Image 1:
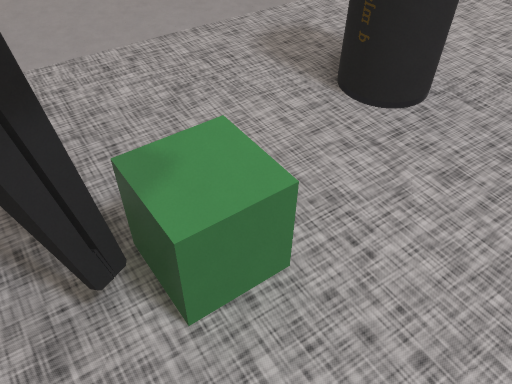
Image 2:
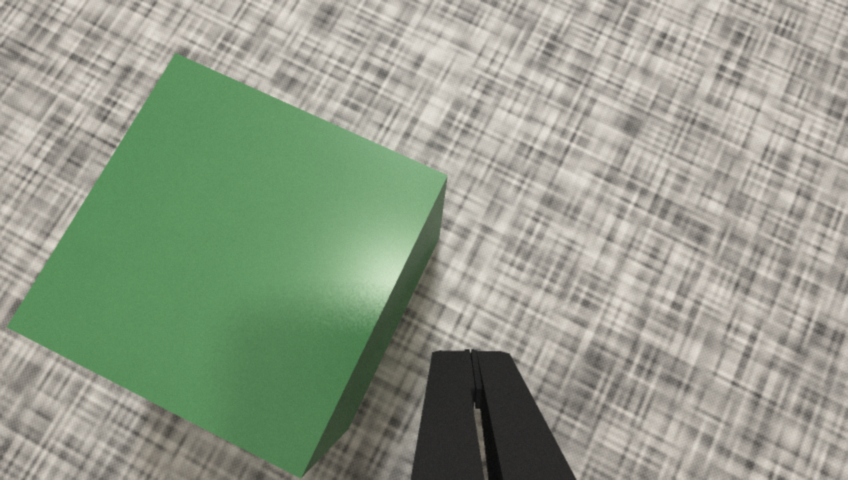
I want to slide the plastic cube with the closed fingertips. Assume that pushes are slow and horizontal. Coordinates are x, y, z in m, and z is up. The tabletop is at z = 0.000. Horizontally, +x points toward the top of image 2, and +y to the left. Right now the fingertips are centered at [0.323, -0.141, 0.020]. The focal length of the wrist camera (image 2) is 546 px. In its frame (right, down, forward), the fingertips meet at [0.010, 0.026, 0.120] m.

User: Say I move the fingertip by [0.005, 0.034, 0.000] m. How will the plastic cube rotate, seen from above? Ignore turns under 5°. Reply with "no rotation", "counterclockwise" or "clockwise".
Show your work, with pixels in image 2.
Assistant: The push goes from [469, 358] to [316, 334].
In image 2, it goes mostly left.
The center of mass is at [276, 271]. Projected to the push's height, it's at [284, 276].
The push's line passes below the center of mass.
Pushing left, below the center of mass, turns it clockwise.
Answer: clockwise

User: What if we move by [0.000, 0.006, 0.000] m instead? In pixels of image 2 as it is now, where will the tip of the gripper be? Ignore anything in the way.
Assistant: [440, 358]
